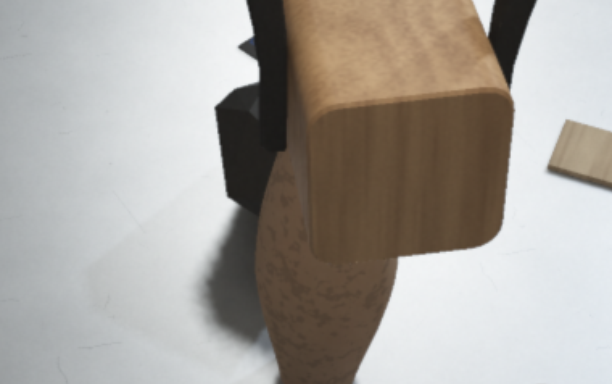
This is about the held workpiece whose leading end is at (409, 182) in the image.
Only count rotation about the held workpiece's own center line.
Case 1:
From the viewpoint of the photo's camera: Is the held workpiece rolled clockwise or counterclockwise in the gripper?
counterclockwise
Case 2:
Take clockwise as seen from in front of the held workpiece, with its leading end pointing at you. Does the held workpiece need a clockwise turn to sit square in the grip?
yes
